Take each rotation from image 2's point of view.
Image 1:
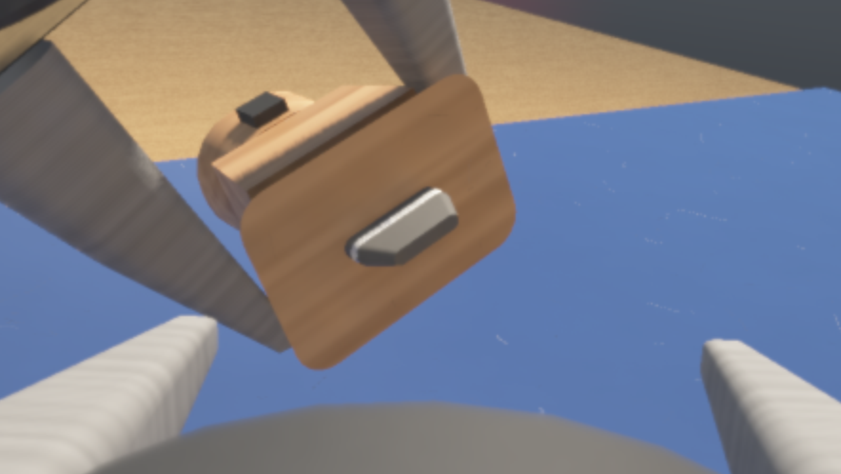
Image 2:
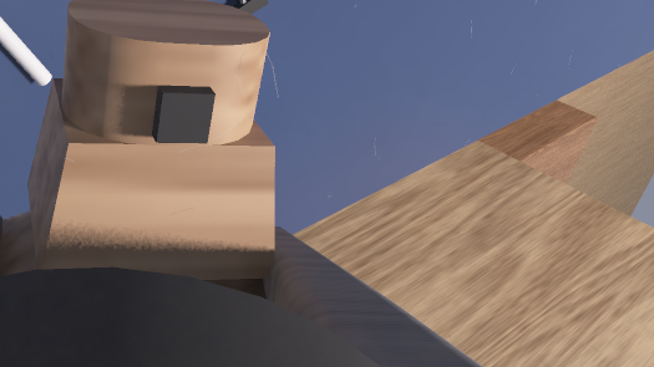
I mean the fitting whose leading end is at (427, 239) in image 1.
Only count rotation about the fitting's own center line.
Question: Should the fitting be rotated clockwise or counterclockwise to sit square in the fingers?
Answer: Clockwise

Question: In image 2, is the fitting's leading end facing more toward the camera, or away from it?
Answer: Away
